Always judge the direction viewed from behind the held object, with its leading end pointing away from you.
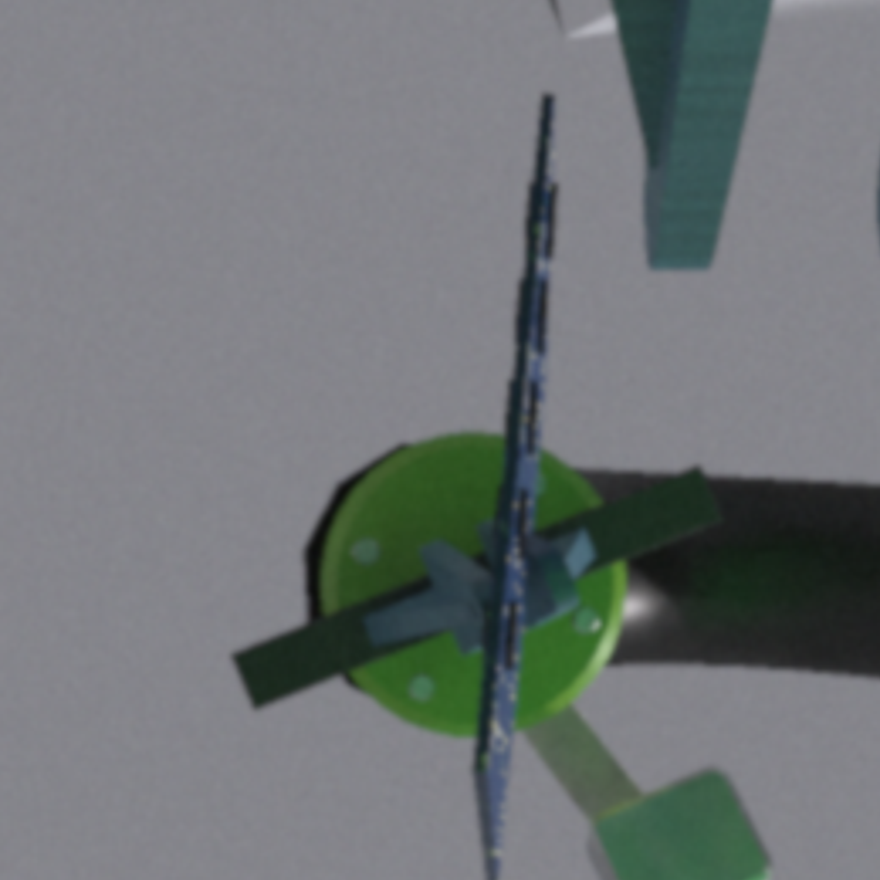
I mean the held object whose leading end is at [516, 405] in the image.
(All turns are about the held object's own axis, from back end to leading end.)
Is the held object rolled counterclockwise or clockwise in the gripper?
counterclockwise
